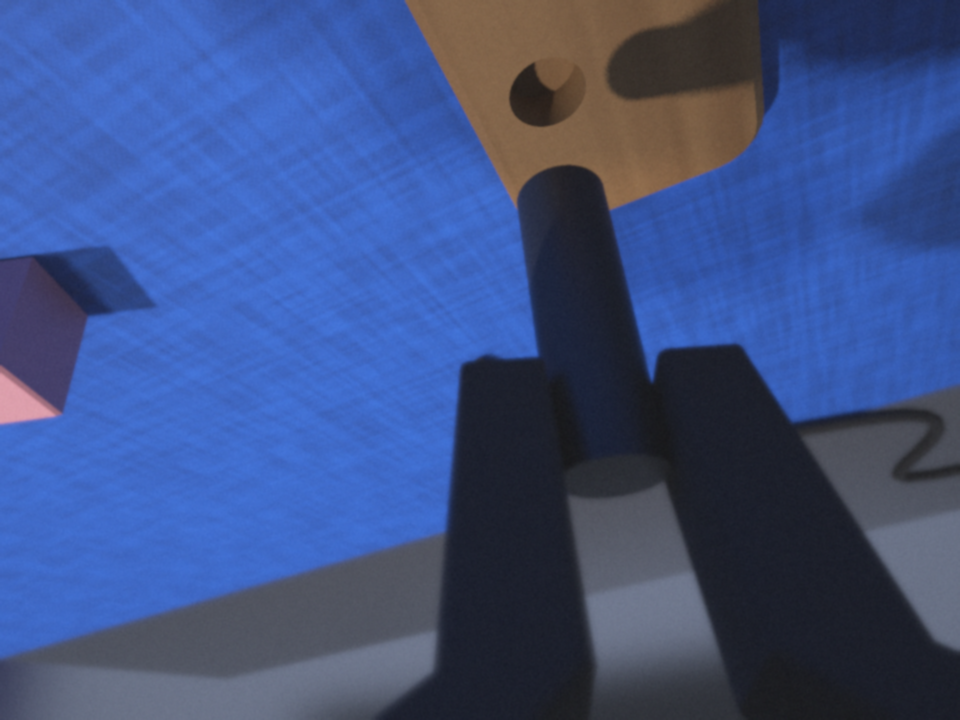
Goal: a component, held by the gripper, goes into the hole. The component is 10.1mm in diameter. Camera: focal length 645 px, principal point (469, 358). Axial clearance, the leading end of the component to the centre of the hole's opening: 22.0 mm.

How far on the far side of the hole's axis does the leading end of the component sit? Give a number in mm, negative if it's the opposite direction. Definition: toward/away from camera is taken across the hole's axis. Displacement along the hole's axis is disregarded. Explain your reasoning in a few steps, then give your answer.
Tip at (560, 199), hole at (547, 93)
Gap along the axis ≈ 22.0 mm
Pushed straight in, it lands at (528, 85)
Its miss has a component of 14.5 px toward the camera
Scale that way ≈ 6.36 px/mm
Offset = 14.5 / 6.36 = 2.3 mm
Answer: -2.3
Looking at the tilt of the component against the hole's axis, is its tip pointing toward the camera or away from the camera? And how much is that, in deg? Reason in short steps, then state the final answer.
If it were straight, the component would be seen about 45° from end-on
It's seen about 45° from end-on
Its tail end leans 45 - 45 = 0°
Answer: 0°
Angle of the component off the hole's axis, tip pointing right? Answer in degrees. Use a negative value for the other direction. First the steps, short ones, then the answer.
Tip at (560, 199)
30 mm back along its center line: (605, 434)
If it were straight, that would be at (624, 430)
The difference has a component of 20.2 px left
At about 11.24 px/mm, that's 20.2 / 11.24 = 1.8 mm
Its tail end leans asin(1.8 / 30) = 3° that way, so its tip points right
Answer: 3
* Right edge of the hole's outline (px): (585, 79)
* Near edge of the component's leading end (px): (550, 167)
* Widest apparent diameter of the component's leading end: 89 px
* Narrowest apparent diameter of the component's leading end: 63 px
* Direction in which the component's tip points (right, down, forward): [-0.06, -0.84, 0.53]
